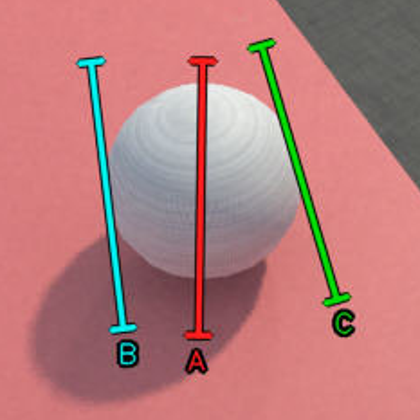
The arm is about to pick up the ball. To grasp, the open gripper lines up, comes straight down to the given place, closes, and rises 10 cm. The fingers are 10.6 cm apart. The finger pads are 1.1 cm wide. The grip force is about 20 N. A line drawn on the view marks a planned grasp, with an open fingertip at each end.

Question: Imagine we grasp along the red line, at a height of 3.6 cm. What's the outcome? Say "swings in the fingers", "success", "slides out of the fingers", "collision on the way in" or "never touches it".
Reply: success
